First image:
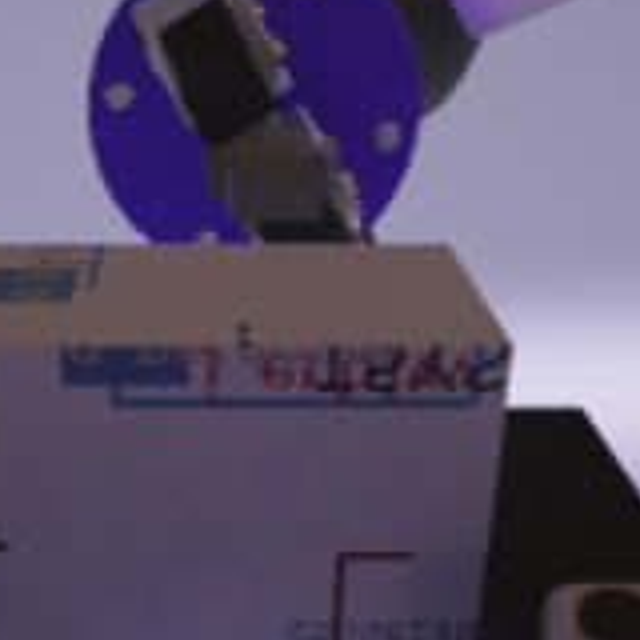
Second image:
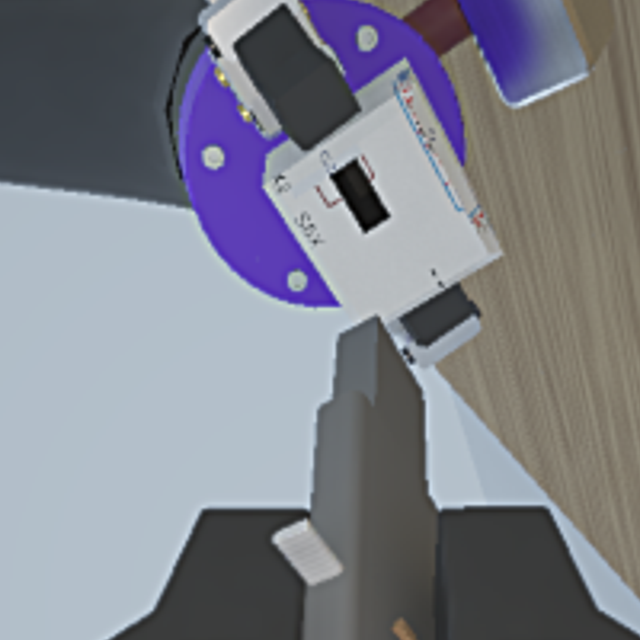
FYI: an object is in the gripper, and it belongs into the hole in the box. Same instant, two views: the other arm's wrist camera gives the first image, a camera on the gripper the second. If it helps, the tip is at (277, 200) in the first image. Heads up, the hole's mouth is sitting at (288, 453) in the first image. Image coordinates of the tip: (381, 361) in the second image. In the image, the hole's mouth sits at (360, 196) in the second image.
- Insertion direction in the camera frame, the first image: [0.00, 0.48, -0.88]
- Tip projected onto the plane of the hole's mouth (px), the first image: (330, 433)
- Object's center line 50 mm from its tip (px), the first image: (255, 152)
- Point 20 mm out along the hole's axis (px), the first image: (274, 360)

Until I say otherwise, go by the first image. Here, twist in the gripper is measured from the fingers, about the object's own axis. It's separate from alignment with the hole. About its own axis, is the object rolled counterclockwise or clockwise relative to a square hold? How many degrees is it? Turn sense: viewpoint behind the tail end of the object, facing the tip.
Counterclockwise, 29°
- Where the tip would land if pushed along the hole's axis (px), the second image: (359, 175)
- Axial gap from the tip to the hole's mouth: 72.6 mm

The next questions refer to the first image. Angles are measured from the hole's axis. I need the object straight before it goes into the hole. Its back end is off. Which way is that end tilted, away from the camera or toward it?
Away from the camera.

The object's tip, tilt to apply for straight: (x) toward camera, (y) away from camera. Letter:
y
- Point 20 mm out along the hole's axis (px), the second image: (365, 236)
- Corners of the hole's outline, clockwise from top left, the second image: (328, 175), (356, 156), (391, 217), (364, 234)
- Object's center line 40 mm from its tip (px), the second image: (377, 586)

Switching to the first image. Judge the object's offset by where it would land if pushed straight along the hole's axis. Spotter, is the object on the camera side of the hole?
Yes

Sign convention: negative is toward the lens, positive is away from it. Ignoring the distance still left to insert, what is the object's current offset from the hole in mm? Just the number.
-1.0

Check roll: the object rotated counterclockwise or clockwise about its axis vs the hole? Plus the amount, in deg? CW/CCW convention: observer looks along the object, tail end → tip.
Clockwise, 2°

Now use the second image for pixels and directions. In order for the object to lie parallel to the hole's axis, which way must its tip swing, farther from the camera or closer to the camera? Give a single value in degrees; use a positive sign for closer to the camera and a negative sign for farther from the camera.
-3

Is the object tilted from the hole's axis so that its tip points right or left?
Right
